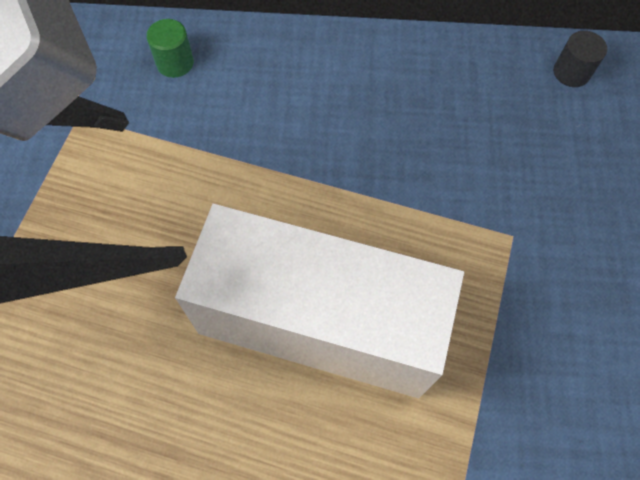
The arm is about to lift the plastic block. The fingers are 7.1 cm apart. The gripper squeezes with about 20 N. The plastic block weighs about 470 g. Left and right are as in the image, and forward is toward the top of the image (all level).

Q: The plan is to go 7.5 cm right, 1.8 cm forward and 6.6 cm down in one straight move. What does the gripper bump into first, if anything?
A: The plastic block
